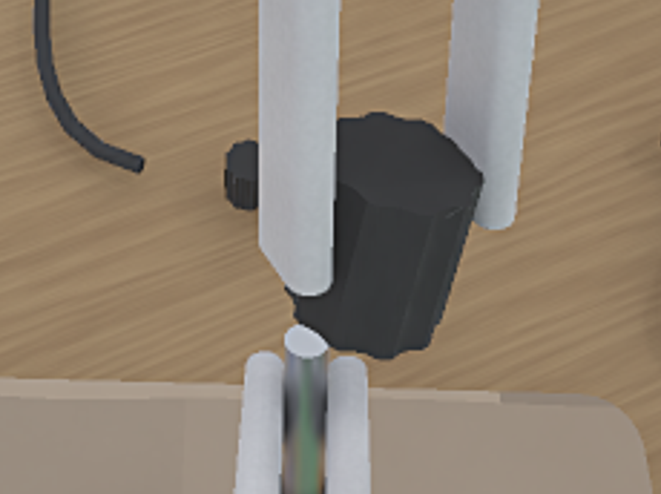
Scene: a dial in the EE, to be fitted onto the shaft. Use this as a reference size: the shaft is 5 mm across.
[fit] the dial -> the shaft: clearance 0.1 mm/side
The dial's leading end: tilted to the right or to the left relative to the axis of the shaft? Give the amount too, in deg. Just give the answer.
left, 10°

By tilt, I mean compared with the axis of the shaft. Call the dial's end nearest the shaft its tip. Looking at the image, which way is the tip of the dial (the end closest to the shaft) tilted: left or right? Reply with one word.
left

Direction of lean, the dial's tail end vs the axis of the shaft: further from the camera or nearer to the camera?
further

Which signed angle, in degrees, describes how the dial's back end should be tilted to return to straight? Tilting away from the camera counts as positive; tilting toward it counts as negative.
-3°

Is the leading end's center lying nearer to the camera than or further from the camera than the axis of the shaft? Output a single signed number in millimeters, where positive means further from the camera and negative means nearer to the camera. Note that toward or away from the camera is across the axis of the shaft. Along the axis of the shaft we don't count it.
-3.0

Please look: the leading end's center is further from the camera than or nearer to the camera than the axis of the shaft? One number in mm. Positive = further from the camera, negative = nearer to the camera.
-3.0

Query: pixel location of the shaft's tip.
(307, 340)

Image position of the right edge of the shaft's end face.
(329, 341)

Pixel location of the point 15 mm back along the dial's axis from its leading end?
(393, 189)

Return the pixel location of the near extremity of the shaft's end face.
(305, 357)

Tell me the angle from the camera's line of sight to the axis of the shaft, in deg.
44°

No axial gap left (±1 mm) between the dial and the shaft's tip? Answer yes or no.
no

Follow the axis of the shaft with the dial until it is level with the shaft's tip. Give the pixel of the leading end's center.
(359, 364)

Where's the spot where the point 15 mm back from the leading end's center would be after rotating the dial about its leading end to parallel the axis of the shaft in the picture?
(368, 191)
